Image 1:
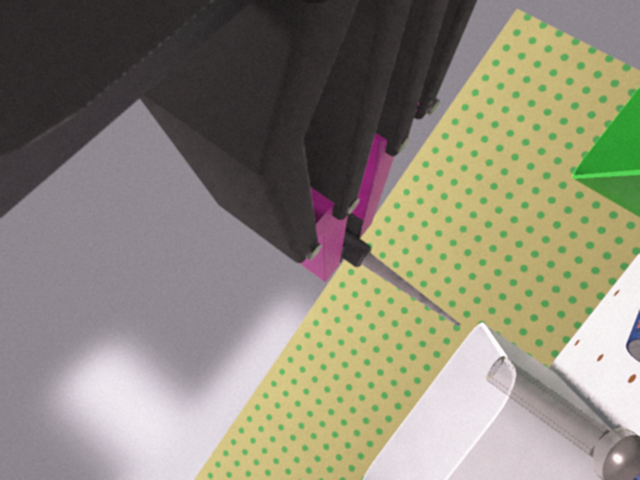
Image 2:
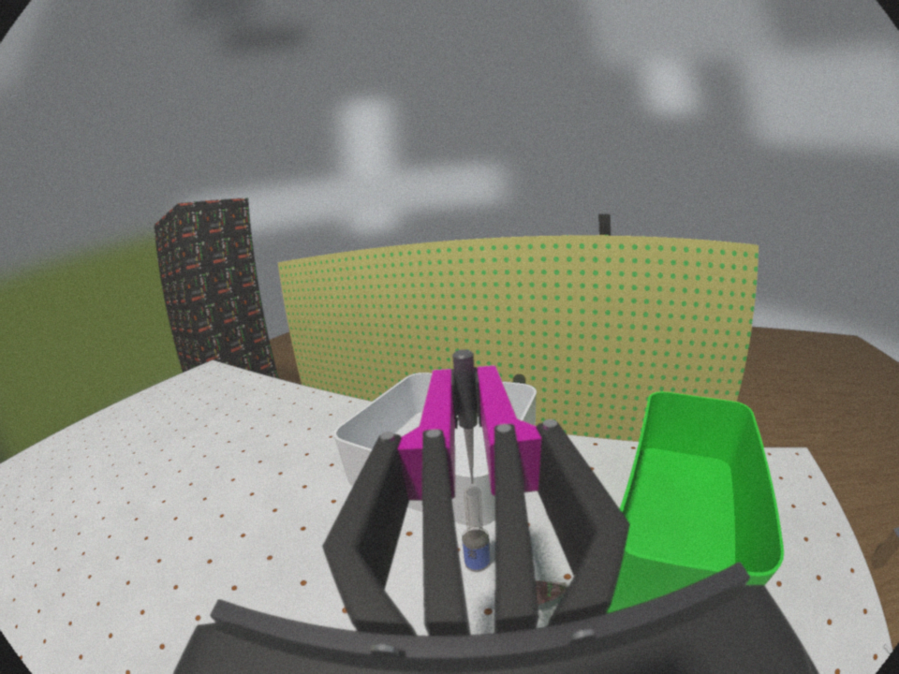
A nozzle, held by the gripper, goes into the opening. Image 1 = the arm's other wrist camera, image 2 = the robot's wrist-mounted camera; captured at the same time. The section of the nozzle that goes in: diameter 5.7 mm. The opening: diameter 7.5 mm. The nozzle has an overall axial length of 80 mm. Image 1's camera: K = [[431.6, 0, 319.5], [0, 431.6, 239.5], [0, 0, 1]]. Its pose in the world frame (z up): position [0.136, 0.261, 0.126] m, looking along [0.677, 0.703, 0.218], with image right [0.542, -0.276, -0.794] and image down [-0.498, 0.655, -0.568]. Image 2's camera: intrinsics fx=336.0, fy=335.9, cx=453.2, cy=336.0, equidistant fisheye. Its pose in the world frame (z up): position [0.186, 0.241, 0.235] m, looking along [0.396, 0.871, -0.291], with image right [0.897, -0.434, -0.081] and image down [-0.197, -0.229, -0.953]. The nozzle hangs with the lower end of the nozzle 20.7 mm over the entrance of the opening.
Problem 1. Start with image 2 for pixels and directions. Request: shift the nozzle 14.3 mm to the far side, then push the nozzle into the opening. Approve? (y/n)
Yes. It's already straight, so go ahead.
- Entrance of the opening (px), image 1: [495, 367]
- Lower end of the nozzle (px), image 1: [459, 325]
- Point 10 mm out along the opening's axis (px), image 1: [471, 351]
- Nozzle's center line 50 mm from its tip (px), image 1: [344, 243]
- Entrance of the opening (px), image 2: [472, 492]
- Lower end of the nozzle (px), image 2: [472, 483]
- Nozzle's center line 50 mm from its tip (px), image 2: [467, 409]
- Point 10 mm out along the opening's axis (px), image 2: [471, 480]
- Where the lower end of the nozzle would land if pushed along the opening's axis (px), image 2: [474, 507]
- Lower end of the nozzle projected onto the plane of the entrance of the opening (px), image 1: [512, 362]

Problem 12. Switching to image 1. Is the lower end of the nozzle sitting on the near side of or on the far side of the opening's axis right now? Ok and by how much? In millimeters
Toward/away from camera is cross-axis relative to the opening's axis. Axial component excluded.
Near side, 13.4 mm

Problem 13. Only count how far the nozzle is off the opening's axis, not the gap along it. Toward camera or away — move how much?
13.4 mm away from the camera.
